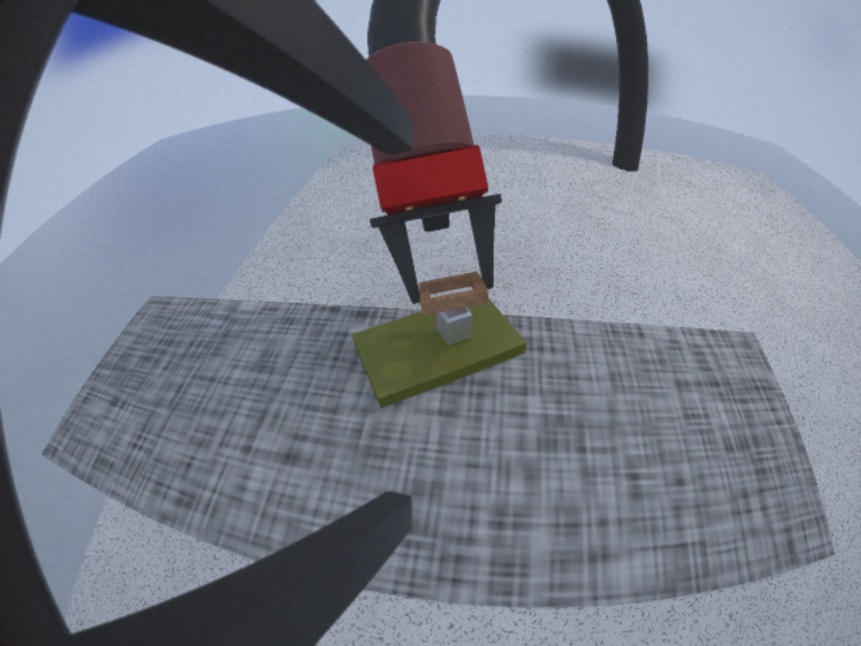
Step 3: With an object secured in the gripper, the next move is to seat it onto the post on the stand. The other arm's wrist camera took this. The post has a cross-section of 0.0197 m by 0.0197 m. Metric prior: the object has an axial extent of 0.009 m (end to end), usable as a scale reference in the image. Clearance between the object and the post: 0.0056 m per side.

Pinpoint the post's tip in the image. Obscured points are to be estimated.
[453, 308]

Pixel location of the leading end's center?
[453, 297]

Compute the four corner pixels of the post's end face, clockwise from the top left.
[439, 305], [458, 299], [468, 312], [448, 318]

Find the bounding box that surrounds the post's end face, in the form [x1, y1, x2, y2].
[439, 299, 468, 318]

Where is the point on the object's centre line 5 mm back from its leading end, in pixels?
[451, 290]

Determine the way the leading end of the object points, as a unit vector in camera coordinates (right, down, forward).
[0.19, 0.90, 0.40]

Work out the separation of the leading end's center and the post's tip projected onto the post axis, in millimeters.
11 mm

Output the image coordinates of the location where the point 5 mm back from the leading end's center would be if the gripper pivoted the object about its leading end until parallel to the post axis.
[452, 292]

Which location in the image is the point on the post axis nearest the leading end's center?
[453, 296]

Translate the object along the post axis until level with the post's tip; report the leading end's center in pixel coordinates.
[453, 309]

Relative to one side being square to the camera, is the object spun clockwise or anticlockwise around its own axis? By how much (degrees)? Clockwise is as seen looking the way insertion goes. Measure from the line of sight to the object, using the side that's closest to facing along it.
anticlockwise, 2 deg

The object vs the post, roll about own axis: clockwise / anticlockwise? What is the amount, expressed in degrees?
clockwise, 18 deg

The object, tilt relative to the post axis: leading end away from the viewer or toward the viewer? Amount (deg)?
toward, 19 deg

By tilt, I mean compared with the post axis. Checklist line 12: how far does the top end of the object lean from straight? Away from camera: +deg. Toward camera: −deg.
19°

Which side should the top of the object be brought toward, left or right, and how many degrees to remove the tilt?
Right, 9°

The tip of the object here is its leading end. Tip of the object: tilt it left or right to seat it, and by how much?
Left by 9°
